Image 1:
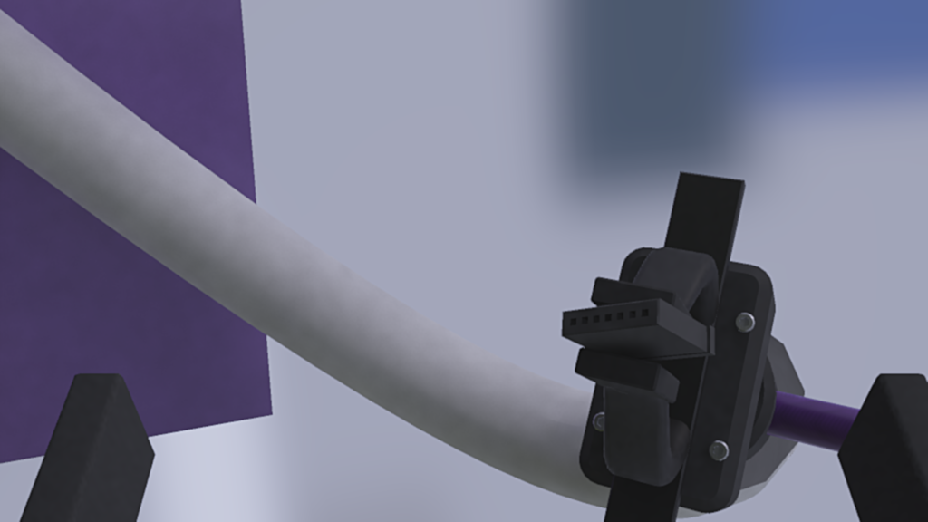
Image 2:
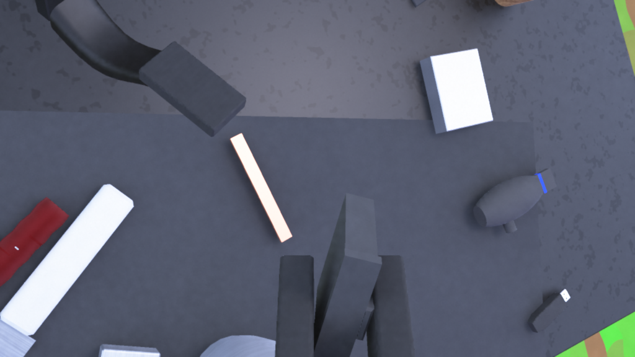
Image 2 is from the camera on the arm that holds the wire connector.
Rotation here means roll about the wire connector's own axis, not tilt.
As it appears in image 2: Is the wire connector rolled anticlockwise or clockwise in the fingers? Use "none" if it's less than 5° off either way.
clockwise
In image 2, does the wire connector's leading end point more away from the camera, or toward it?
away
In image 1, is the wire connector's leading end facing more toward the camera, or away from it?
toward
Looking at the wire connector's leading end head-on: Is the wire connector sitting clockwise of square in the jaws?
no
